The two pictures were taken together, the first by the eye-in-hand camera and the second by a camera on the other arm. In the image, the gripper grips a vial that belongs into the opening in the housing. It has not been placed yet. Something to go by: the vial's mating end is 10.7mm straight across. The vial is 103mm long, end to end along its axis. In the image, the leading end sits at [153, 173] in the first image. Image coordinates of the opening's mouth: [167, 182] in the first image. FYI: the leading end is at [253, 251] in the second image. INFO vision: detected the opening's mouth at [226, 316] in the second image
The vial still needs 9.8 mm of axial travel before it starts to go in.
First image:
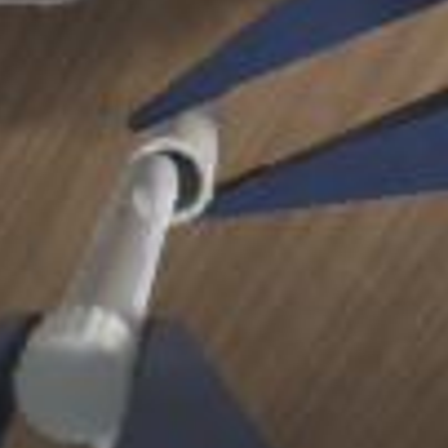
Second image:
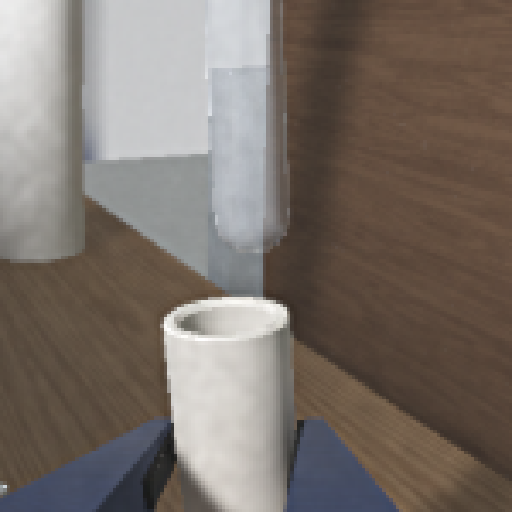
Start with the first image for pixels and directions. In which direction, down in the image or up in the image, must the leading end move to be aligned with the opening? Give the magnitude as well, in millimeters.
4.2 mm down
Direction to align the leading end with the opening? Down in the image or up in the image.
down
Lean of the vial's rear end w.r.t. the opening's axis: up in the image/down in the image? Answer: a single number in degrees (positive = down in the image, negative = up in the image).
0.0
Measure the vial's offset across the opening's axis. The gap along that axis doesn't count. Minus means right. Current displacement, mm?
2.0 mm
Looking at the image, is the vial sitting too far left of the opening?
Yes
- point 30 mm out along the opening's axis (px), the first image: [155, 221]
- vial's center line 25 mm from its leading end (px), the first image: [141, 206]
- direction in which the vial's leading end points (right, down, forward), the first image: [0.01, -0.22, 0.97]
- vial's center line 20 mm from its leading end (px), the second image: [247, 113]
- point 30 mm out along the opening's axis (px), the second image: [214, 113]
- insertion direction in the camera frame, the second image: [0.02, 0.96, 0.28]
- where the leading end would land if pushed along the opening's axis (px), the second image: [257, 315]
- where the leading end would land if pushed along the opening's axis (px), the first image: [157, 162]
